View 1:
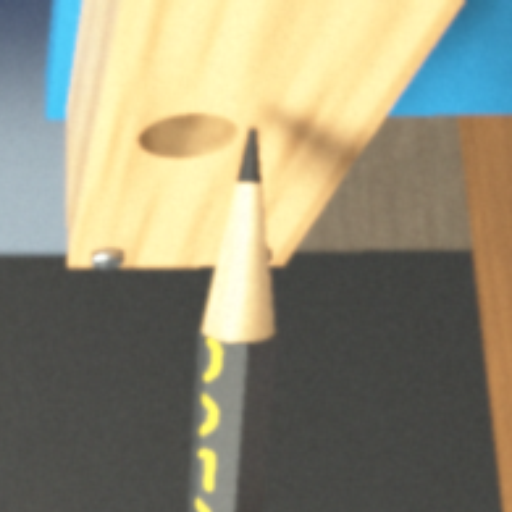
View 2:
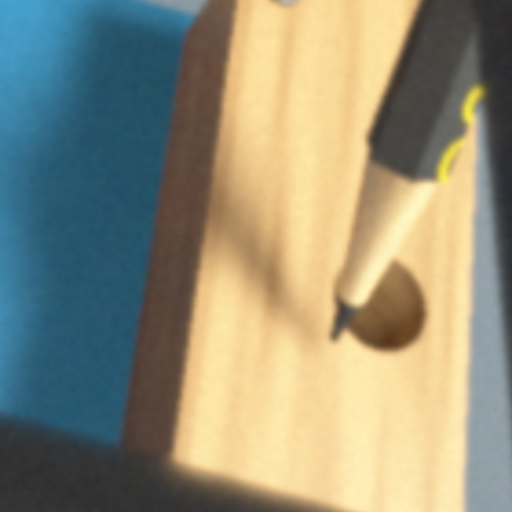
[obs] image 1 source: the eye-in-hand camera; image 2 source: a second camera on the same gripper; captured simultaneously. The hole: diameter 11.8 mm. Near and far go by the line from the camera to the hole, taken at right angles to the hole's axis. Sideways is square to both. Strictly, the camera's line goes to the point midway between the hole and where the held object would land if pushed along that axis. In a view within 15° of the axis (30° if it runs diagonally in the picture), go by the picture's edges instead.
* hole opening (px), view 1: (188, 136)
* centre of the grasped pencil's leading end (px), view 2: (333, 340)

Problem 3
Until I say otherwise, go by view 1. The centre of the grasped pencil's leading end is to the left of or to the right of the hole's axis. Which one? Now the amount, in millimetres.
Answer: right, 7 mm

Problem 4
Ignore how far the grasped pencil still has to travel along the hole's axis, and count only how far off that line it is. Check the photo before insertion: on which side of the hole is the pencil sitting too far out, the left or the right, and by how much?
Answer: The right, 7 mm
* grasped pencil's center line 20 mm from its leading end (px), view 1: (240, 302)
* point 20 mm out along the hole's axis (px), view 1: (190, 301)
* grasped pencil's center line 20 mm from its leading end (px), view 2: (394, 187)
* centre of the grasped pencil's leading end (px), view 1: (253, 127)
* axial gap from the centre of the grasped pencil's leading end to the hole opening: 2 mm

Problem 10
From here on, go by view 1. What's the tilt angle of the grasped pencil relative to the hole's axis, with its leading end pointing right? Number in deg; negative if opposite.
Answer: +5

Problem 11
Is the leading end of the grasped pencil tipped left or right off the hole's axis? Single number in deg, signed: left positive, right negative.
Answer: -5
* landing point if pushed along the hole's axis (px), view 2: (325, 346)
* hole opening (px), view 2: (380, 301)
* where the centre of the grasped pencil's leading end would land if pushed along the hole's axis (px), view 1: (252, 107)

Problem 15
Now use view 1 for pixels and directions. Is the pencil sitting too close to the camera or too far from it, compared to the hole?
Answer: Too close

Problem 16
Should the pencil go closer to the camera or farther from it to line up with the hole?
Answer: Farther

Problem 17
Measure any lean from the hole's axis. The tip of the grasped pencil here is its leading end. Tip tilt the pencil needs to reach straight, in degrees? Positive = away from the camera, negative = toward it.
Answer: +34°

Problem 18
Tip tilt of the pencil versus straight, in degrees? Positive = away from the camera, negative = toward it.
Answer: -34°
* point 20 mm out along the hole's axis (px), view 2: (455, 237)
